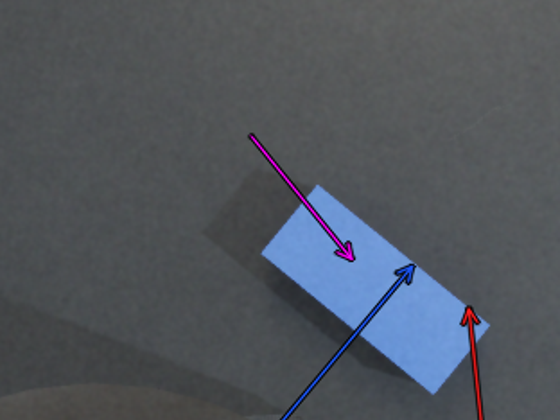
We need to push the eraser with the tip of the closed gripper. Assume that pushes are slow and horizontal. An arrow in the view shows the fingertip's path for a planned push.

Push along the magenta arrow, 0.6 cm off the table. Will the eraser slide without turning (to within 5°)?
Yes.
